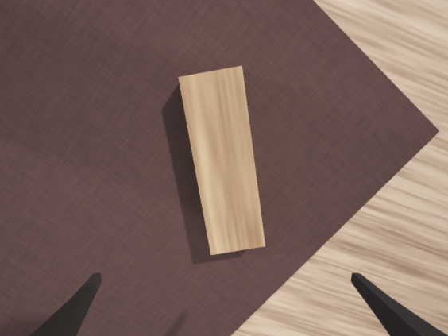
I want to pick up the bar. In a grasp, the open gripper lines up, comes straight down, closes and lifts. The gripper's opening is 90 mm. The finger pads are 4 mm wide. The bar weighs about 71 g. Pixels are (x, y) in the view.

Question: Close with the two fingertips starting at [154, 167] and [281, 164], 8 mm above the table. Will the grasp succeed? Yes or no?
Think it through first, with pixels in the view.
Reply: Way in: clear.
The fingers overlap it by 17 mm from their tips.
Width at the pads: 40 mm
Once gripped, the pads press on it about 5° from head-on.
Weight: about 71 g
Center of mass: [223, 164], 2 mm horizontally from the middle of where it's gripped
The pads can hold that.
Answer: Yes
